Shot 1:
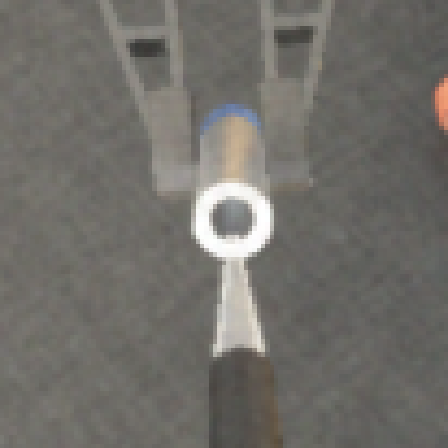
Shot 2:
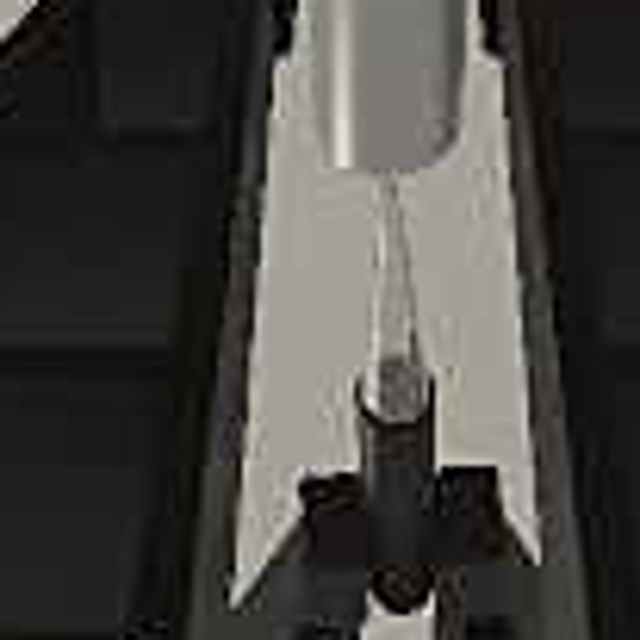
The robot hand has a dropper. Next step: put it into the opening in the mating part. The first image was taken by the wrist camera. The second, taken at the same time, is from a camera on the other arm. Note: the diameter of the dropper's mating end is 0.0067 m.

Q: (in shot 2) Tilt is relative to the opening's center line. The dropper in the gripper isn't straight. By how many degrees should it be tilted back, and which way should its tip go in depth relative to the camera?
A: 4°, tip away from the camera

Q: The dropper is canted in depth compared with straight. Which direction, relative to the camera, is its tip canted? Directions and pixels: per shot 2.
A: Toward the camera

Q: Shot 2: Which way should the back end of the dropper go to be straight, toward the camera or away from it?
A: Toward the camera, by 4°.
